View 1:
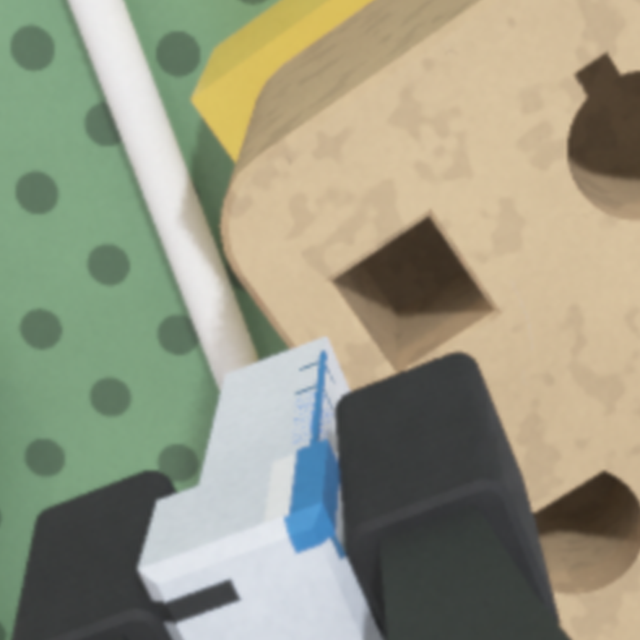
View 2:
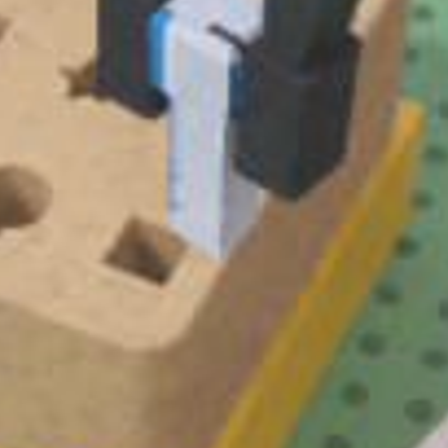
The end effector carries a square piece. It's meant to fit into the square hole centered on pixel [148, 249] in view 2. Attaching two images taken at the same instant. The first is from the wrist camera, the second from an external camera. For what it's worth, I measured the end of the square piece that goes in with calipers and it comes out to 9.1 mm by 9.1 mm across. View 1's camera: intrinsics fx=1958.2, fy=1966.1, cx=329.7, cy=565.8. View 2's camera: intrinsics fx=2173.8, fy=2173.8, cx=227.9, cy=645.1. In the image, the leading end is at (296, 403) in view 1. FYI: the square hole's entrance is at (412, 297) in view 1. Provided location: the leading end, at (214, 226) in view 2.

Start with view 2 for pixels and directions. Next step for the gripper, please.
Twist the square piece 13° anticlockwise, as seen from its tail end. Shift the square piece 10 mm to the left and 6 mm further from the camera. Then slide it straight in.
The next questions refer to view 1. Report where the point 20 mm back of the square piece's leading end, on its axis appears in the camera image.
(284, 496)
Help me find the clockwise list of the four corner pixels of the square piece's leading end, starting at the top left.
(225, 373), (326, 335), (367, 432), (267, 468)
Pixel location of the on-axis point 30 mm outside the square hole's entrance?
(416, 418)
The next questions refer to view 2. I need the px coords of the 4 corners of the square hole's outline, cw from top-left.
(133, 213), (194, 237), (164, 285), (102, 261)
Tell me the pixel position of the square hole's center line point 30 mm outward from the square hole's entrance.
(146, 106)
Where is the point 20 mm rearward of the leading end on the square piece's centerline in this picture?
(216, 128)
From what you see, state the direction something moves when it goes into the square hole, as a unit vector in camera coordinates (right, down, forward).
[-0.02, 0.50, 0.87]
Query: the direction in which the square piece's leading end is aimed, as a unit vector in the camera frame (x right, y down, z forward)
[-0.02, 0.50, 0.87]
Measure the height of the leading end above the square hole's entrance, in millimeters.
12
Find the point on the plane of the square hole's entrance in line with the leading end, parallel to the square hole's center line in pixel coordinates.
(213, 279)
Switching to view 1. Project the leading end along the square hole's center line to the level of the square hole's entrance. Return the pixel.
(302, 357)
